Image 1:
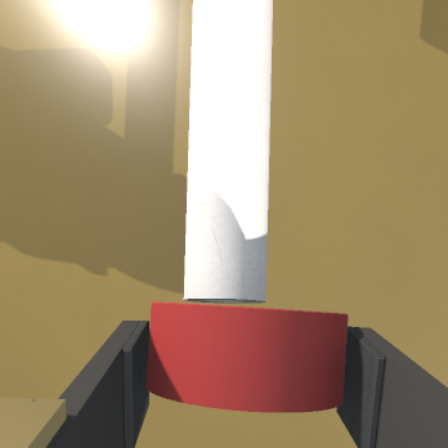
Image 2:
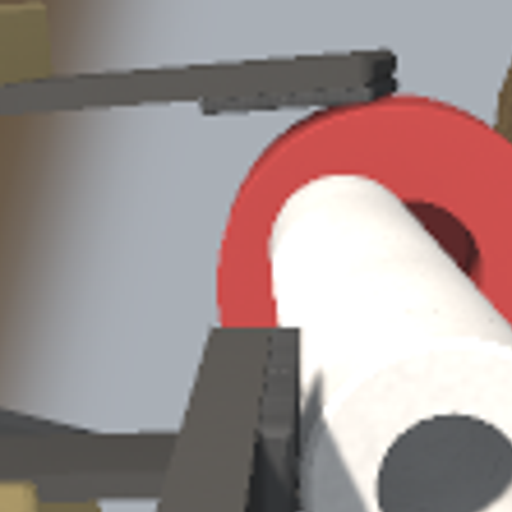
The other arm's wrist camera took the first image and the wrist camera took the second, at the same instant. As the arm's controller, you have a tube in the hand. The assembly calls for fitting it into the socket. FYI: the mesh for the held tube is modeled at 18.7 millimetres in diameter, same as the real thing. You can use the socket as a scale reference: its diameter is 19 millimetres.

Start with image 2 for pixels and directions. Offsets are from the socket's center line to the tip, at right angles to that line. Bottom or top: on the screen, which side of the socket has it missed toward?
top
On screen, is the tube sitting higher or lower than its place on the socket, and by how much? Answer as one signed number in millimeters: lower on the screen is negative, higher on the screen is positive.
+3 mm
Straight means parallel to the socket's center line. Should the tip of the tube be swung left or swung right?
It should be swung right.
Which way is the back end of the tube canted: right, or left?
It's canted right.
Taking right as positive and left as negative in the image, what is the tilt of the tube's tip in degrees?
-2°
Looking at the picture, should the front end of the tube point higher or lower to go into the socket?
higher
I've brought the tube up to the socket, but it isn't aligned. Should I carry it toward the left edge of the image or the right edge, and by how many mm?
The right edge, 8 mm
